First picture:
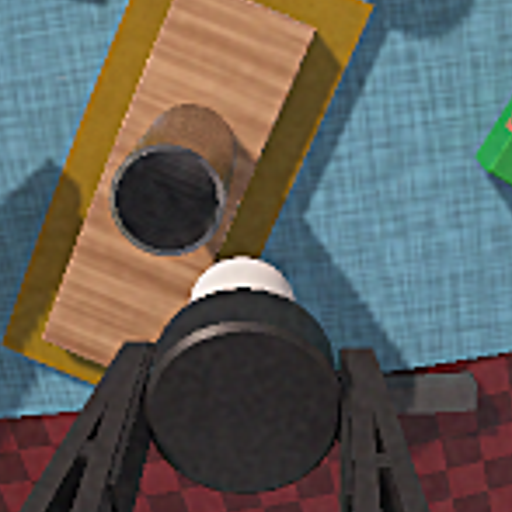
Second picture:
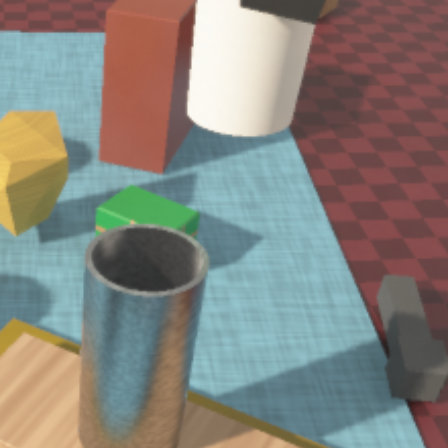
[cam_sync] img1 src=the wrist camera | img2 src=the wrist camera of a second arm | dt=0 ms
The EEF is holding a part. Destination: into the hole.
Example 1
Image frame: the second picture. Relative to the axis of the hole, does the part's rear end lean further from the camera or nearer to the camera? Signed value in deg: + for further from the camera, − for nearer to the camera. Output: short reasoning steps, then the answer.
Tip at (239, 113)
10 mm back along its center line: (248, 59)
If it were straight, that would be at (248, 60)
The difference has a component of 1.0 px further from the camera
At about 2.24 px/mm, that's 1.0 / 2.24 = 0.4 mm
Its rear end leans asin(0.4 / 10) = 2° that way, so its tip points nearer to the camera
Final answer: 2

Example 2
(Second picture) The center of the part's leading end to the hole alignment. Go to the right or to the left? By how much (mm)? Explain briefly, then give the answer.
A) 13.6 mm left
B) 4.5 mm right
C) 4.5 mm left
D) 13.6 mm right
Tip at (239, 113), hole at (146, 258)
Gap along the axis ≈ 22.9 mm
Pushed straight in, it lands at (220, 219)
Its miss has a component of 67.6 px to the right
Scale that way ≈ 4.98 px/mm
Offset = 67.6 / 4.98 = 13.6 mm
Final answer: A

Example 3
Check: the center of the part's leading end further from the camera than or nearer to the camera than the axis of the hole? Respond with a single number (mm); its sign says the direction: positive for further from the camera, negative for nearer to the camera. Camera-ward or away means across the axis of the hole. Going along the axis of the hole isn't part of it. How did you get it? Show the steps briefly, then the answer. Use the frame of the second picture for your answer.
The second picture: tip at (239, 113), hole at (146, 258)
The first picture: tip at (242, 307), hole at (166, 201)
Let g be the gap along the axis, d the offset away from the second picture's camera, and s the offset to the right in the second picture
s ≈ 13.6 mm
In the second picture it looks 28.2 mm out along the axis: 0.82 g + 0.57 d - 0.03 s = 28.2
In the first picture it looks 21.0 mm across the axis (right is positive): 0.92 d + 0.39 s = 21.0
Solving: g = 23.0 mm, d = 17.1 mm
Final answer: 17.1
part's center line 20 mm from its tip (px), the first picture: (243, 351)
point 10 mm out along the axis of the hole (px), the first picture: (160, 214)
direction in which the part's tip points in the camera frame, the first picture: [-0.09, -0.23, 0.97]
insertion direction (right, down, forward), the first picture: [-0.05, -0.23, 0.97]
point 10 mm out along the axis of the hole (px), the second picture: (151, 213)
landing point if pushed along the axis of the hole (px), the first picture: (246, 266)

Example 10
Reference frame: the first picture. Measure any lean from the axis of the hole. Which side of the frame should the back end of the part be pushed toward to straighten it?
Left

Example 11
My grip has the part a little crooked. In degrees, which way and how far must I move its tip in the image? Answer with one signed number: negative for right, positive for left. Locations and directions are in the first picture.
-2°
